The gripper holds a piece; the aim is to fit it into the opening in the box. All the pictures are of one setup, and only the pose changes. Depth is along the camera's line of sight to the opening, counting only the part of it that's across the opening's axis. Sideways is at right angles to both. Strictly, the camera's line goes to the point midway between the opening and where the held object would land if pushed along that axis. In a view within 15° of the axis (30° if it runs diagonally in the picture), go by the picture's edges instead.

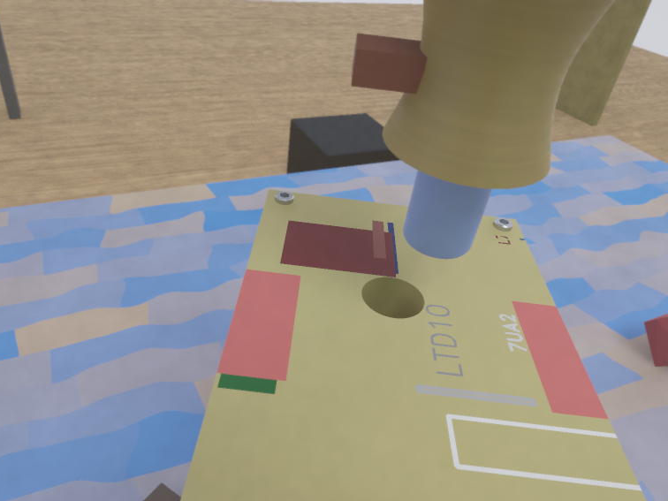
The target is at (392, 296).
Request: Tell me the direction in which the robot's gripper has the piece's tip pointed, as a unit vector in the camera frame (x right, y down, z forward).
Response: [-0.09, 0.76, 0.64]

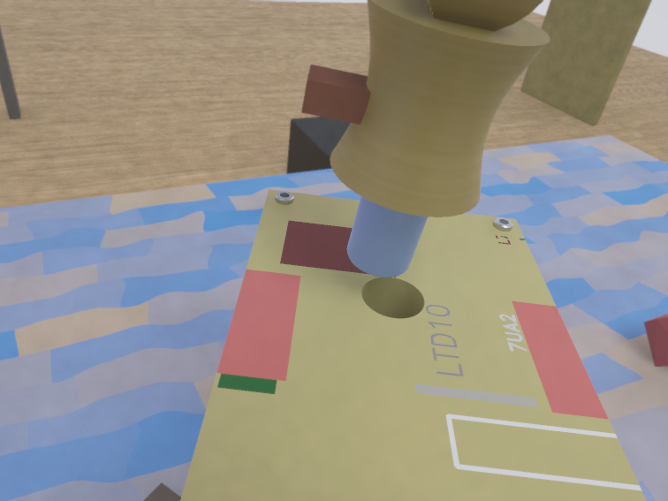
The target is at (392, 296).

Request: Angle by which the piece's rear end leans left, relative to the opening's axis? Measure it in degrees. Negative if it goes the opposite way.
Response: -5

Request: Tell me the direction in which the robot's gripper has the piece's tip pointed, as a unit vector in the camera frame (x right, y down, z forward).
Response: [-0.18, 0.77, 0.61]

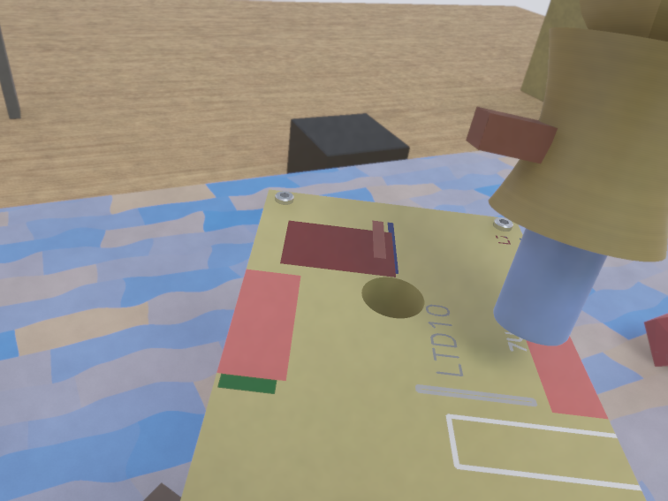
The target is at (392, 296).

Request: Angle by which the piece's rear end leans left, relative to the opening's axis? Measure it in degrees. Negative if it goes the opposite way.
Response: 0

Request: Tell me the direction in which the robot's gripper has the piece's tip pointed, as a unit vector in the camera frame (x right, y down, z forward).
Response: [-0.20, 0.89, 0.40]
